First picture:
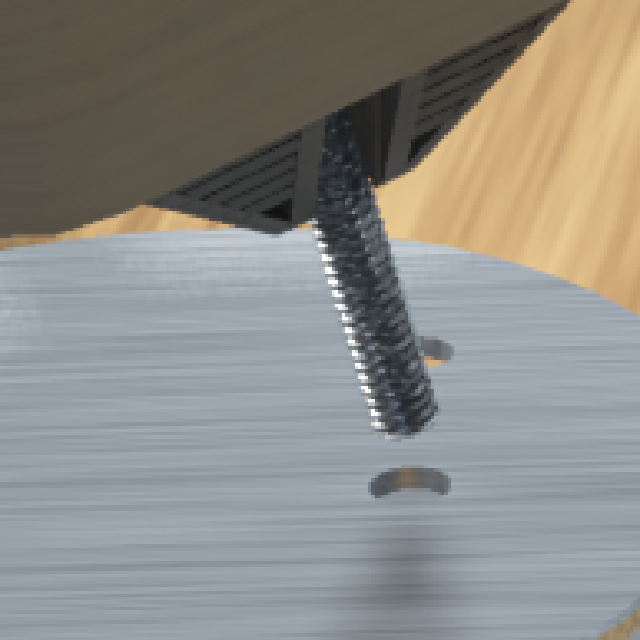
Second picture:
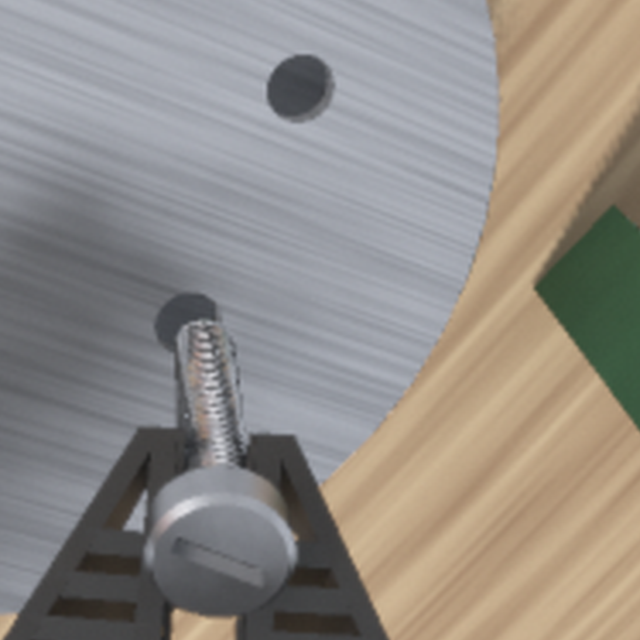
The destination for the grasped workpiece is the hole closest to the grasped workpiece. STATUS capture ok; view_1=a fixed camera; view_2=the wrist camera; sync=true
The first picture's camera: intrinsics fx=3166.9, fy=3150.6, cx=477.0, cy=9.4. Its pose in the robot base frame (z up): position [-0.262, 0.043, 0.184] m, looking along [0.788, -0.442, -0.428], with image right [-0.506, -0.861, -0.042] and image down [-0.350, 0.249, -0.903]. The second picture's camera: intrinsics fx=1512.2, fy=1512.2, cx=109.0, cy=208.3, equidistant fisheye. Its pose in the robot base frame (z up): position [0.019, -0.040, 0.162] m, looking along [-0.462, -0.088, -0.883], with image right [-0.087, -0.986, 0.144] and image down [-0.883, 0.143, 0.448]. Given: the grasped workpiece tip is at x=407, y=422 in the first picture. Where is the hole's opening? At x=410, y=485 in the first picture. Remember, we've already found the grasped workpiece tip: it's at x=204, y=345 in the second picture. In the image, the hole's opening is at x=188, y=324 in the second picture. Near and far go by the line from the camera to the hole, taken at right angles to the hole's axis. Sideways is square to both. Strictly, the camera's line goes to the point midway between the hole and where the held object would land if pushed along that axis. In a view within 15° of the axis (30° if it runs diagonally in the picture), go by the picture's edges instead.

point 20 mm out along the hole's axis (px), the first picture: x=398, y=268
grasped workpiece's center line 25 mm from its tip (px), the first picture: x=328, y=162
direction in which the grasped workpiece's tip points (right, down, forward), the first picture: [0.25, 0.89, 0.37]
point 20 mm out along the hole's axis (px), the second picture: x=241, y=415
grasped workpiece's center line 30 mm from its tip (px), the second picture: x=216, y=499
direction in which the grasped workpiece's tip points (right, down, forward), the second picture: [0.03, -0.33, 0.94]
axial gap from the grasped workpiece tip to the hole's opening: 6 mm
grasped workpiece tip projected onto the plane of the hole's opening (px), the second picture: x=190, y=321
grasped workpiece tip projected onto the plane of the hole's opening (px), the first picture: x=410, y=483
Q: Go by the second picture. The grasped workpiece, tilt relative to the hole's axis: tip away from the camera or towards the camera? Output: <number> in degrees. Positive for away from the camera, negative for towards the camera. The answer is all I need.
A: 7
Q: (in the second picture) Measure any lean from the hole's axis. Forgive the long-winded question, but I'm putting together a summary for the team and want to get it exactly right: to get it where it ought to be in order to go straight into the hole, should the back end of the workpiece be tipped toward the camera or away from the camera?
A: Away
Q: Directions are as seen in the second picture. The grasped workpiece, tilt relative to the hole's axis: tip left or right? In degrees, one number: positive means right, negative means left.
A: 10
